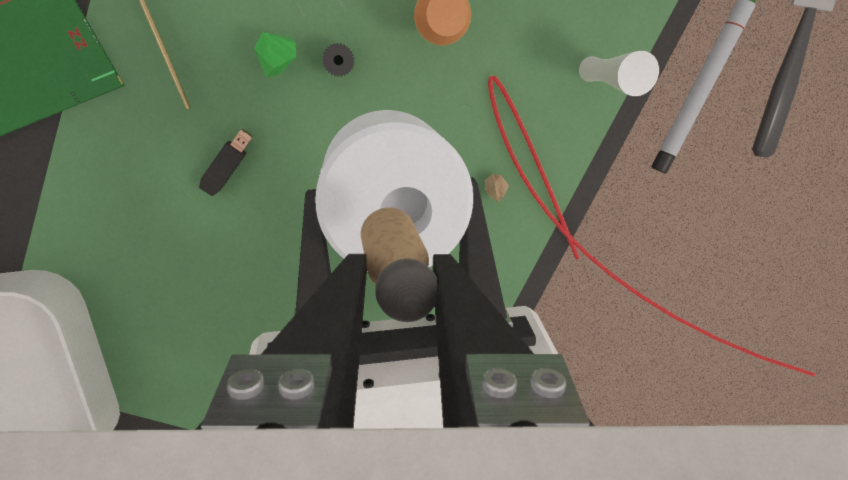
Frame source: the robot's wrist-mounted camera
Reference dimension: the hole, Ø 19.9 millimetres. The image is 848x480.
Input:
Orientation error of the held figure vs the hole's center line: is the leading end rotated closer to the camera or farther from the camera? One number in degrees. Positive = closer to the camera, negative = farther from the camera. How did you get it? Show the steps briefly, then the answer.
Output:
Leading end at (387, 233)
50 mm back along its center line: (410, 298)
If it were straight, that would be at (400, 294)
The difference has a component of 7.1 px farther from the camera
At about 3.64 px/mm, that's 7.1 / 3.64 = 2.0 mm
Its tail end leans asin(2.0 / 50) = 2° that way, so its leading end points closer to the camera
=> 2
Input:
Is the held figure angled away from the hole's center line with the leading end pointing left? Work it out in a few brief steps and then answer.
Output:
Leading end at (387, 233)
50 mm back along its center line: (410, 298)
If it were straight, that would be at (400, 294)
The difference has a component of 8.4 px right
At about 4.01 px/mm, that's 8.4 / 4.01 = 2.1 mm
Its tail end leans asin(2.1 / 50) = 2° that way, so its leading end points left
=> yes
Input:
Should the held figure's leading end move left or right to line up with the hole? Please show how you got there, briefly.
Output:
Leading end at (387, 233), hole at (406, 212)
Gap along the axis ≈ 21.9 mm
Pushed straight in, it lands at (384, 215)
Its miss has a component of 21.7 px left
Scale that way ≈ 2.67 px/mm
Offset = 21.7 / 2.67 = 8.1 mm
=> right
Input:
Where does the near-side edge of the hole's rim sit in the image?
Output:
(399, 187)
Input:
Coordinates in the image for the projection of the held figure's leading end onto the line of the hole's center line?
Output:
(412, 230)
